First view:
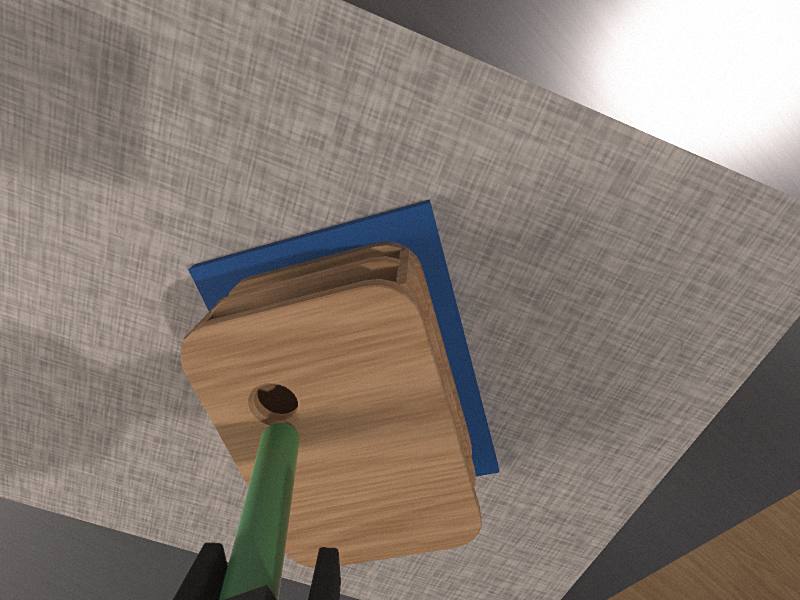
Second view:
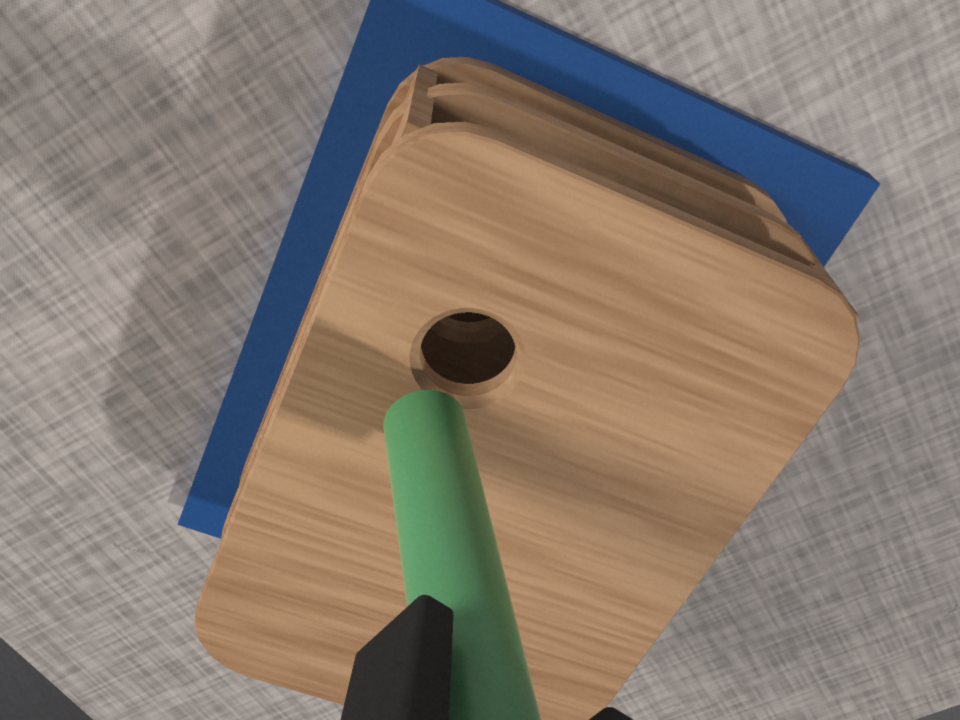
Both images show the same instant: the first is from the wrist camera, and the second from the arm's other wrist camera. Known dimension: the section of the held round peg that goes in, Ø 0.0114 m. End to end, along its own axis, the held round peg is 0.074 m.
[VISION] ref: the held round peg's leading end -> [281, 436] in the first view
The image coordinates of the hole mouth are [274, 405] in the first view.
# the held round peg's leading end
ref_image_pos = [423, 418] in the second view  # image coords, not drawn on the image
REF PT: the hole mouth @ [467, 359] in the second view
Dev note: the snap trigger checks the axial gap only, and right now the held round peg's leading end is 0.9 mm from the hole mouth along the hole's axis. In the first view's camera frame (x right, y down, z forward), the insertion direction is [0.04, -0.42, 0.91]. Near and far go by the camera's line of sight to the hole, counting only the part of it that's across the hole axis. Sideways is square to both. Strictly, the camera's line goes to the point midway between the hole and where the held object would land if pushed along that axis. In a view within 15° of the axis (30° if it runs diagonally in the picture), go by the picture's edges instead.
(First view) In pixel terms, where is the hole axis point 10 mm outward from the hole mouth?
[264, 427]

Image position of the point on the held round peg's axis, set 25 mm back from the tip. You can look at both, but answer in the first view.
[269, 497]

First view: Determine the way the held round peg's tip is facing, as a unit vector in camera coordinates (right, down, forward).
[-0.11, -0.36, 0.93]

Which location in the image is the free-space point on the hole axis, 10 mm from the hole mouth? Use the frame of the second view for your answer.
[467, 399]

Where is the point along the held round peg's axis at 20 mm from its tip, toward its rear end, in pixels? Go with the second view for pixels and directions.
[442, 515]

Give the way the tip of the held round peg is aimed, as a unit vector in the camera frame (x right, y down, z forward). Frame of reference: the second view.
[-0.16, -0.54, 0.82]

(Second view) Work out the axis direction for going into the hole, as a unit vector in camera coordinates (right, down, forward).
[0.00, -0.50, 0.86]

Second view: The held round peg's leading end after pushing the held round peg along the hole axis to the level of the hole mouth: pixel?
[423, 415]

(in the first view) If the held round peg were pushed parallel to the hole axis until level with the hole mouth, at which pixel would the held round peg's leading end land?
[281, 434]

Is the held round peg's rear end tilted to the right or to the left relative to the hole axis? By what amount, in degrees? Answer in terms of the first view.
7° right

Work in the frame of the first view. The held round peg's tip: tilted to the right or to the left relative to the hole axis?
Left

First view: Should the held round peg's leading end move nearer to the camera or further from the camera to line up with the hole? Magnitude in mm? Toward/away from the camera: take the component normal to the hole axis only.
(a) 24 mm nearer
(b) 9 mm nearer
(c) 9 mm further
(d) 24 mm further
b

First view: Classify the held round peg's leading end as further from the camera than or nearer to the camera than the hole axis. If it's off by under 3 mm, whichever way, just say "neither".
Further

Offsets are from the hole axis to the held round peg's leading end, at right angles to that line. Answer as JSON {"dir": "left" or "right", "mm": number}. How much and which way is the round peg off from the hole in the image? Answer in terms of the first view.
{"dir": "right", "mm": 5}

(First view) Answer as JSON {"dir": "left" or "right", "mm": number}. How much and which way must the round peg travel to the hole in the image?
{"dir": "left", "mm": 5}

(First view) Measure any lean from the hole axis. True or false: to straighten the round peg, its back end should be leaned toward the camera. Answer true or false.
false

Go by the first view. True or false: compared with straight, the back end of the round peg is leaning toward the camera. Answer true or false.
true

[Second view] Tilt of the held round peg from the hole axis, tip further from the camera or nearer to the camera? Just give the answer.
Nearer

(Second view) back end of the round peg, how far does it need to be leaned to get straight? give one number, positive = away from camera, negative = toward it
-3°

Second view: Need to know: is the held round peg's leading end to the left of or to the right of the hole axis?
Left
